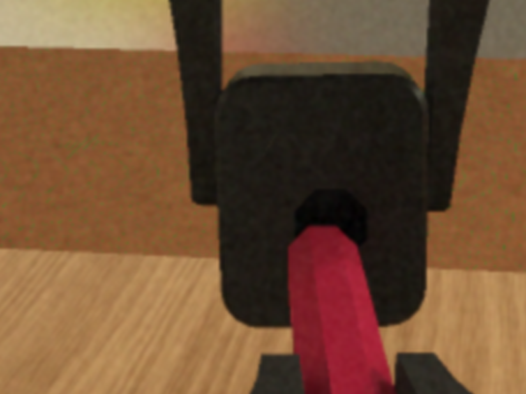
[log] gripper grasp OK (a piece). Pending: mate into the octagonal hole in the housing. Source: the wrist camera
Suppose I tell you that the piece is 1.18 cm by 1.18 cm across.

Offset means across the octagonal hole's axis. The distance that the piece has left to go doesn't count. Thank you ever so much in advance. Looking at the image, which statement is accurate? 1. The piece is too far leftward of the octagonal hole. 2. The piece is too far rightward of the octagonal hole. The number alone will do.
1
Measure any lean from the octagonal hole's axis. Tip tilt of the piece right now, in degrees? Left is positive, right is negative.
+2°
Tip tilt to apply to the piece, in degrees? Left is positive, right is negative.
-2°
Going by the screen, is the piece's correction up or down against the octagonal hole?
The correction is up on the screen.
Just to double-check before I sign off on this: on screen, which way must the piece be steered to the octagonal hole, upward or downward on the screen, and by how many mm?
Upward, 6 mm
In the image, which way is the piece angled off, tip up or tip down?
Tip up
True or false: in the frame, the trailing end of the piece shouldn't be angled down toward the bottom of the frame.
True
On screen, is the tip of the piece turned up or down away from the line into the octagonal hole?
up
